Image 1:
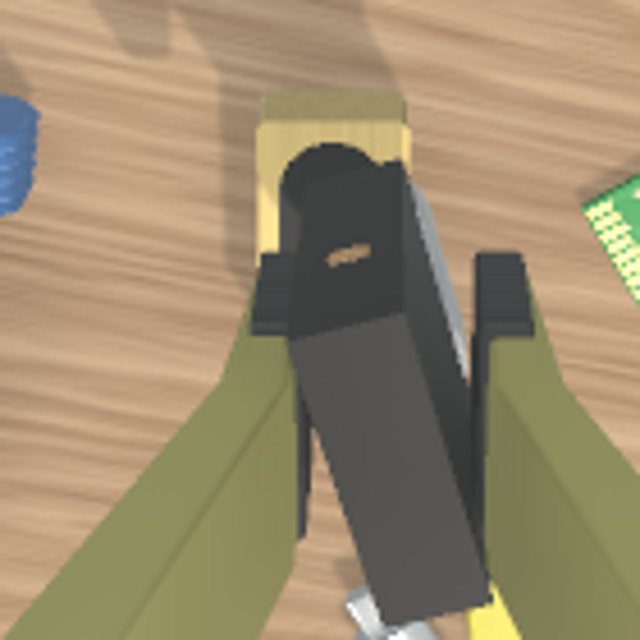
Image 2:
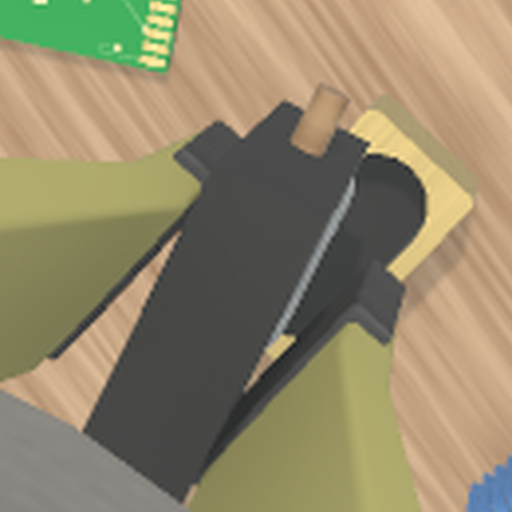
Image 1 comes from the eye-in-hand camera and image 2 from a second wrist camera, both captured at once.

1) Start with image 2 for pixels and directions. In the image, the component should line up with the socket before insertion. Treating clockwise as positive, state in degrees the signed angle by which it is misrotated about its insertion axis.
-16°

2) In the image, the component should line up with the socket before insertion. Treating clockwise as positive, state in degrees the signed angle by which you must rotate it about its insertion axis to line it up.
+16°

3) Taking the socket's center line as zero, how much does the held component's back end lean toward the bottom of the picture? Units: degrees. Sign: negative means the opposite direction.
0

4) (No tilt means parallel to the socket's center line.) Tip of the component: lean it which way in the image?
Right

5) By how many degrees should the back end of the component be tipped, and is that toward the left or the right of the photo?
2°, toward the left.

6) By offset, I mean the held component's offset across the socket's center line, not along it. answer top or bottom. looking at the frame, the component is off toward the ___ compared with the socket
top

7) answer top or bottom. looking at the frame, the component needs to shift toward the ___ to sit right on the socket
bottom

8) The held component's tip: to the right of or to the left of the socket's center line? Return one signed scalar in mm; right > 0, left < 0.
-6.3

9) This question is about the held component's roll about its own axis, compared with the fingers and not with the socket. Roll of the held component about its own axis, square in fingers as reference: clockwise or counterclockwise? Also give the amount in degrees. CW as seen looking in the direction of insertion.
Counterclockwise, 16°

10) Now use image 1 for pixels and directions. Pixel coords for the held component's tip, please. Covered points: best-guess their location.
(393, 275)

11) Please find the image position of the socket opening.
(332, 252)

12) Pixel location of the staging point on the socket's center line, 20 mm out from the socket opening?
(331, 314)

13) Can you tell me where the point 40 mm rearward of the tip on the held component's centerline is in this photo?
(393, 431)

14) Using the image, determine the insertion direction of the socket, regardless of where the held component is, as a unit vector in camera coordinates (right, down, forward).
[0.00, -0.41, 0.91]

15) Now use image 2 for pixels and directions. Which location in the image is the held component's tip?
(275, 229)

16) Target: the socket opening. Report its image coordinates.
(336, 246)

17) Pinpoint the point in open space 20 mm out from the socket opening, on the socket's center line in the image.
(311, 285)

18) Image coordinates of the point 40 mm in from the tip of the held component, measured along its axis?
(212, 319)

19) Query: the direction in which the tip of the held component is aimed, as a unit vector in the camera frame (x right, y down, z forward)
[-0.02, -0.14, 0.99]

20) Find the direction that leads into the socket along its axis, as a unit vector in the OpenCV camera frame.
[0.02, -0.13, 0.99]

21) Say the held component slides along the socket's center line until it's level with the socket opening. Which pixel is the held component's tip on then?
(289, 212)

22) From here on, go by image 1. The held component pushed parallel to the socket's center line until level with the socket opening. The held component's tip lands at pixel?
(392, 245)

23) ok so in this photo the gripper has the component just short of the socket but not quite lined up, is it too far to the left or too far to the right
too far to the right

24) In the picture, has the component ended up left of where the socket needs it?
No
